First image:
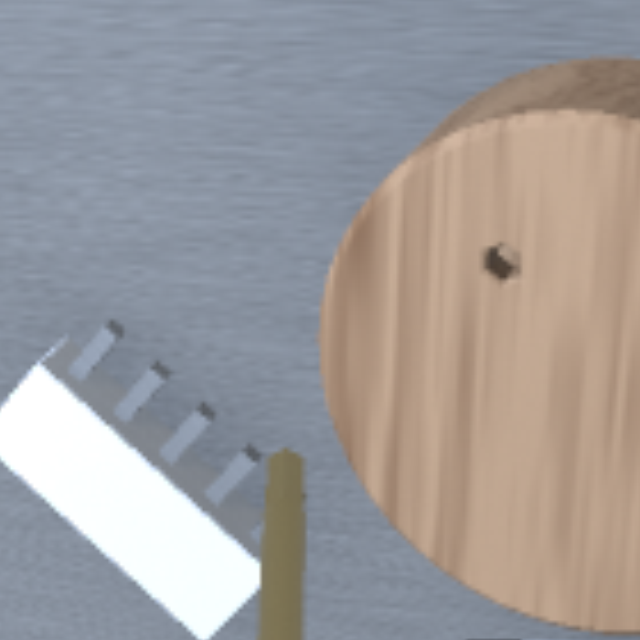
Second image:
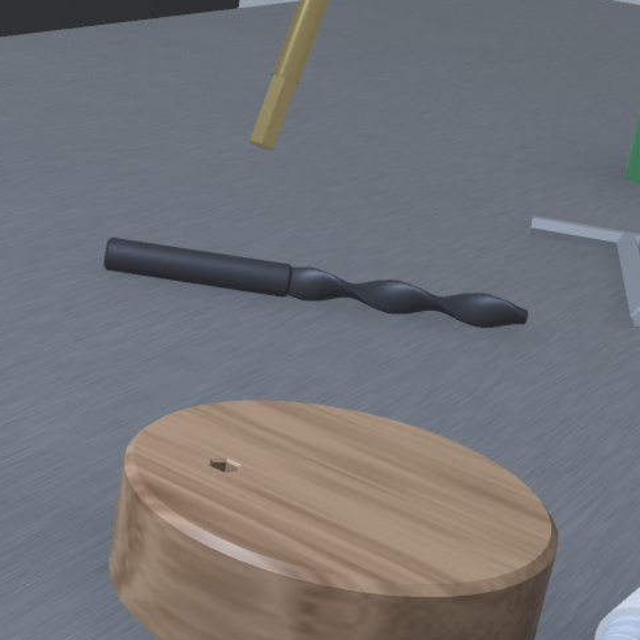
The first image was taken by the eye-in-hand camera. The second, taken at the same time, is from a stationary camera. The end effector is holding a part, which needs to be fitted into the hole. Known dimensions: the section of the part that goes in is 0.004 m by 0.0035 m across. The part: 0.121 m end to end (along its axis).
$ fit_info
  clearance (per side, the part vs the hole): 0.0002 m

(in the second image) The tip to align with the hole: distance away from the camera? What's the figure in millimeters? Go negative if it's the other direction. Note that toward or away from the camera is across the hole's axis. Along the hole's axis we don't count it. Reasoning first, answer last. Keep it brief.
The second image: tip at (260, 146), hole at (225, 465)
The first image: tip at (285, 465), hole at (503, 264)
Let g be the gap along the axis, d the offset away from the second image's camera, and s the offset to the right in the second image
s ≈ -2.6 mm
In the second image it looks 45.0 mm out along the axis: 0.92 g + 0.4 d = 45.0
In the first image it looks 27.7 mm out along the axis: 0.49 g - 0.78 d + 0.38 s = 27.7
Solving: g = 51.0 mm, d = -4.8 mm
So: 4.8
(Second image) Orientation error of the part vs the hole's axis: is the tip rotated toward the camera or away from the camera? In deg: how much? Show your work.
If it were straight, the part would be seen about 78° from end-on
It's seen about 96° from end-on
Its back end leans 96 - 78 = 18° away from the camera, so its tip points toward the camera
So: 18 degrees toward
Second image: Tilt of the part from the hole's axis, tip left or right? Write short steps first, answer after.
Tip at (260, 146)
20 mm back along its center line: (310, 11)
If it were straight, that would be at (284, 3)
The difference has a component of 26.5 px right
At about 7.34 px/mm, that's 26.5 / 7.34 = 3.6 mm
Its back end leans asin(3.6 / 20) = 10° that way, so its tip points left
So: Left
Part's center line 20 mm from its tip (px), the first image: (282, 572)
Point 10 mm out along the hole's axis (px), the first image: (475, 300)
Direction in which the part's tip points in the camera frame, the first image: [0.01, -0.50, 0.87]
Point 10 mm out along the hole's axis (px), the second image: (235, 405)
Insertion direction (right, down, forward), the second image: [-0.10, 0.93, 0.34]
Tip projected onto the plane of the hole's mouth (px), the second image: (206, 474)
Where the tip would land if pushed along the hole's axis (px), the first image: (456, 259)
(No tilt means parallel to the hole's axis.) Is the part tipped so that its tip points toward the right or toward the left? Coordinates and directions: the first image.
Its tip points toward the left.
